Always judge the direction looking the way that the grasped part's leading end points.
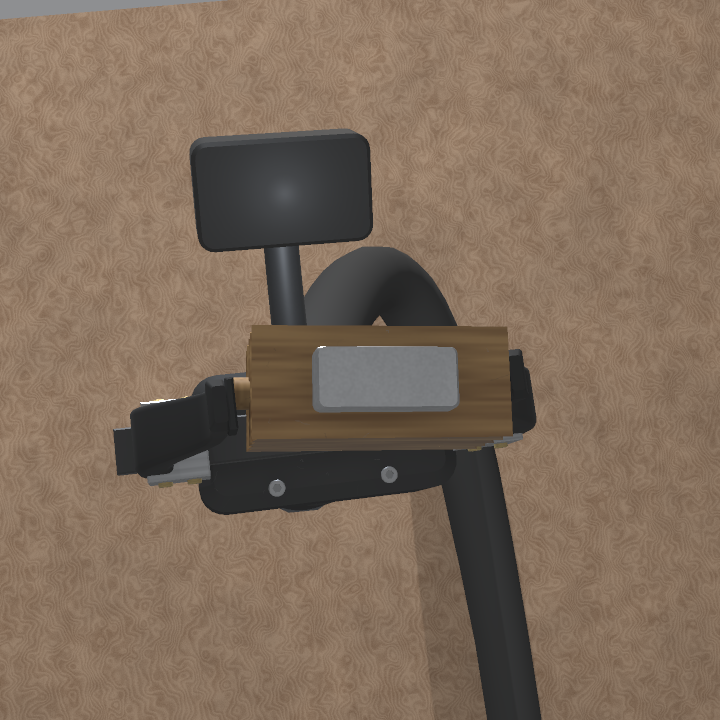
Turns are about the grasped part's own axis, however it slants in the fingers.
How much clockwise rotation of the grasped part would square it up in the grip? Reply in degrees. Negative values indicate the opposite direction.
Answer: 6
